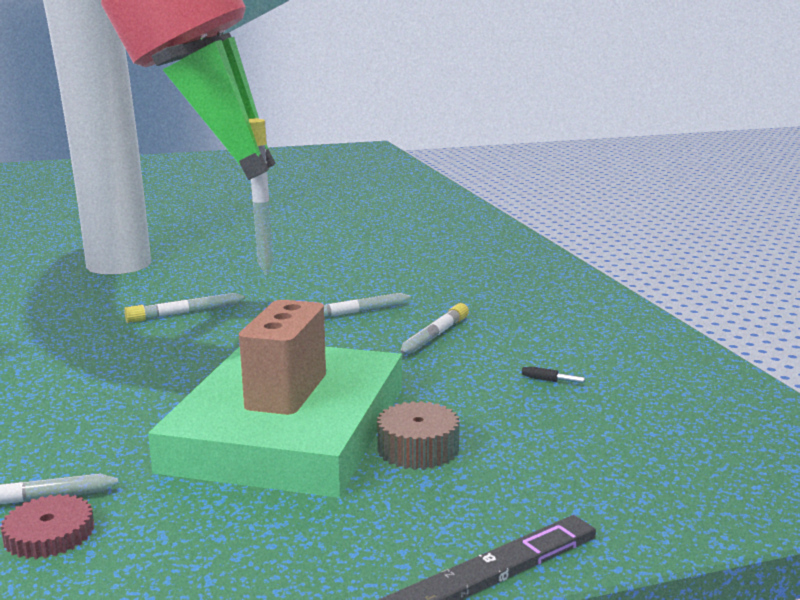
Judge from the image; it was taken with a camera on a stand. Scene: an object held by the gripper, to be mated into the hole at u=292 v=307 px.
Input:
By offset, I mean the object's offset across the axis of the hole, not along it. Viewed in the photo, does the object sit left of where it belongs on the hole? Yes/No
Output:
Yes
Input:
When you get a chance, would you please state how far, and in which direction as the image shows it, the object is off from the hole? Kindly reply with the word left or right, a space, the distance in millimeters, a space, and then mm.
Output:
left 14 mm
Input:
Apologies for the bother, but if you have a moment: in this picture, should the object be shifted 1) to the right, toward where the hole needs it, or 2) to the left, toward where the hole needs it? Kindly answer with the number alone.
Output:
1
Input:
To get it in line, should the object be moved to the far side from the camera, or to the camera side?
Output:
To the camera side, 29 mm.
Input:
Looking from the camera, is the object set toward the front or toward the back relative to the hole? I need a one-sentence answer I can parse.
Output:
It is set toward the back.
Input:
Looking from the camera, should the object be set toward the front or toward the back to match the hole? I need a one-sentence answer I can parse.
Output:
It should be set toward the front.
